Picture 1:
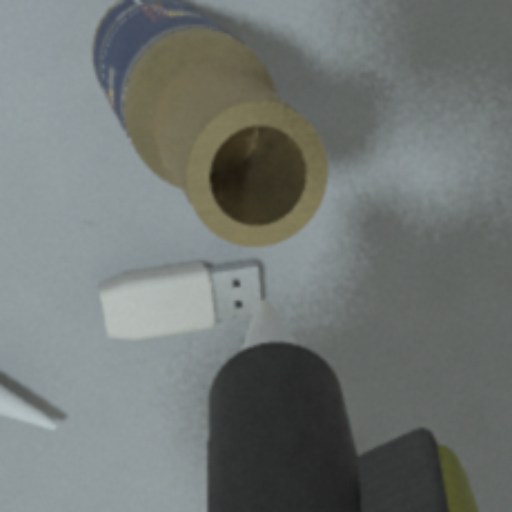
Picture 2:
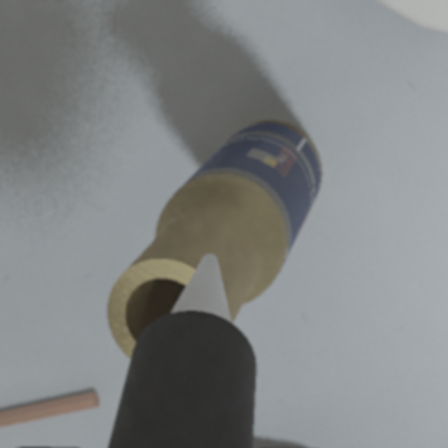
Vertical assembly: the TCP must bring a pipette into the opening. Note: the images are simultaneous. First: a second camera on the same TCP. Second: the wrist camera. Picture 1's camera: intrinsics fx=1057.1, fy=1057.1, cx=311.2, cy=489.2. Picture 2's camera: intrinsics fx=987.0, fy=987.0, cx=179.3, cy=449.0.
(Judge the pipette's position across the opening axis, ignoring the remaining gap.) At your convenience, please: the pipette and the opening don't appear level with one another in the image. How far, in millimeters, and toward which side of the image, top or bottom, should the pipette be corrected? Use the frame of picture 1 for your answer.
Toward the top, 15 mm
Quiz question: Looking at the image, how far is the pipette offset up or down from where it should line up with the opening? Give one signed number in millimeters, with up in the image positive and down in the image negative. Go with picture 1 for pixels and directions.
-15 mm
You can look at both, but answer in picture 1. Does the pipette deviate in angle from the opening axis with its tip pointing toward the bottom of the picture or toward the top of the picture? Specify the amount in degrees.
Down, 1°
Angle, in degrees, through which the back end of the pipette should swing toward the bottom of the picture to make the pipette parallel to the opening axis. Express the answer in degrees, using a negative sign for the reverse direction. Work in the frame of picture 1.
+1
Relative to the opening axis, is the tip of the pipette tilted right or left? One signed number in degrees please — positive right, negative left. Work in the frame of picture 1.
+11
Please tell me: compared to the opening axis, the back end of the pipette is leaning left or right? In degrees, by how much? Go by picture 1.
Left, 11°
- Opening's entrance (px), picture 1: (258, 176)
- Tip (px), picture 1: (264, 307)
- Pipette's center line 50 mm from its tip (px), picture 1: (285, 493)
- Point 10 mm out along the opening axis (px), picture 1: (276, 196)
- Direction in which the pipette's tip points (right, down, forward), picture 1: [-0.08, -0.50, 0.86]
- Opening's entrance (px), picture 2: (165, 318)
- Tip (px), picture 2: (209, 260)
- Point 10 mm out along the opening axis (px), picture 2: (148, 341)
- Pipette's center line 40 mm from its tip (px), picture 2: (187, 410)
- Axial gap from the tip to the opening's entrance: 8 mm
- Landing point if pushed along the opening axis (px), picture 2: (221, 244)
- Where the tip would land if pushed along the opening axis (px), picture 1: (251, 286)
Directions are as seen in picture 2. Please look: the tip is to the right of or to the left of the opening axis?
Right
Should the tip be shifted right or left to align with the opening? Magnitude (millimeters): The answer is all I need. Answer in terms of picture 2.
Left, 9 mm
